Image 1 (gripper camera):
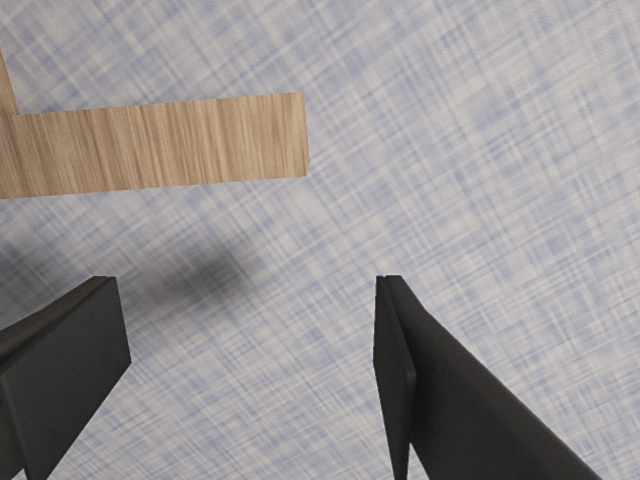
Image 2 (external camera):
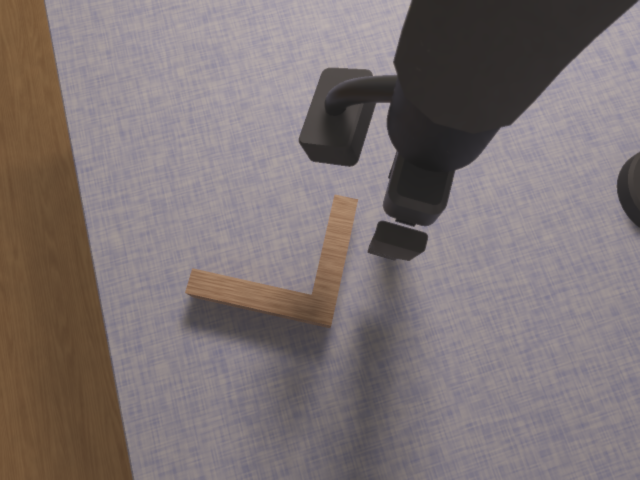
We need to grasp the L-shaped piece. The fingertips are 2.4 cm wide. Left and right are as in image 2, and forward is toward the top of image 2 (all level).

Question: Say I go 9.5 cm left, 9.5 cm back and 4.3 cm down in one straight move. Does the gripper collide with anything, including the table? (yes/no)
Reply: yes
